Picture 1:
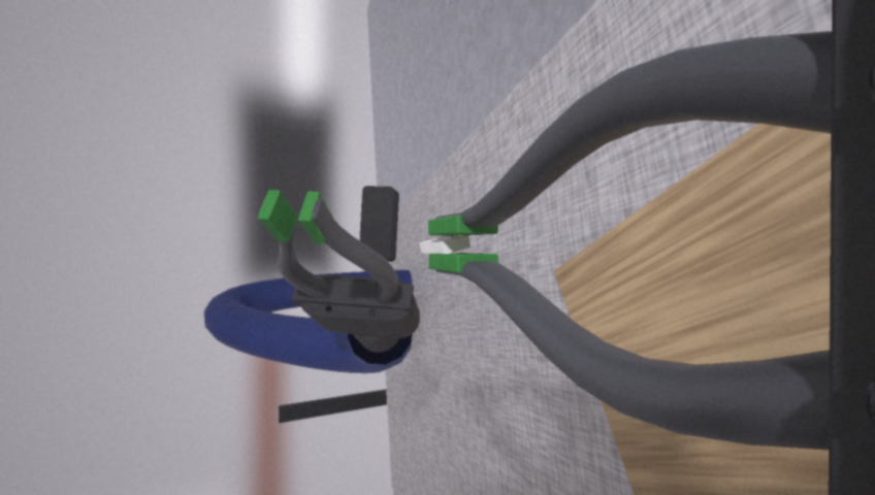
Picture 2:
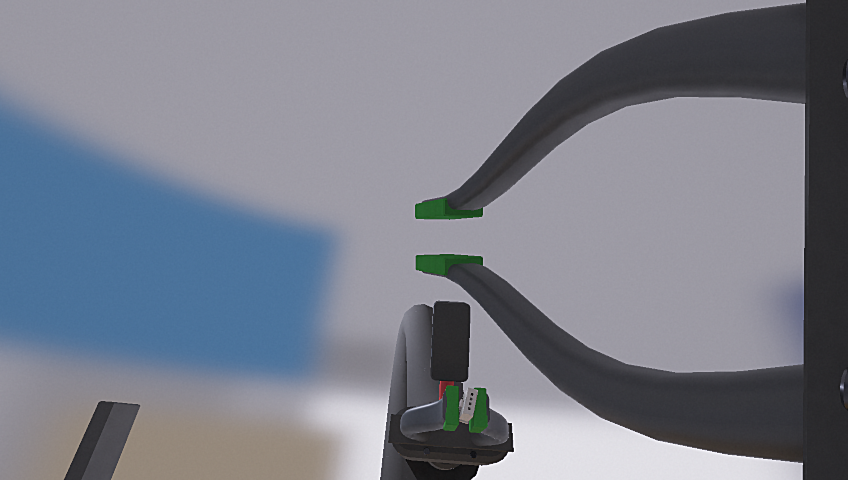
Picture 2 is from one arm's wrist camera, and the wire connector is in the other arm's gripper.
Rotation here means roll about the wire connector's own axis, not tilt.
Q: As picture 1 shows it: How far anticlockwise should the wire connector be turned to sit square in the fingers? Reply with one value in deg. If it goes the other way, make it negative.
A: -13
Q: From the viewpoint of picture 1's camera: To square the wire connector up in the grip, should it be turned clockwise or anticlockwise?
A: Clockwise
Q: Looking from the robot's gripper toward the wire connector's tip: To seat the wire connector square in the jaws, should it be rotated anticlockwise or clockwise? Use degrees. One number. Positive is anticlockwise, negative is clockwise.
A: -13
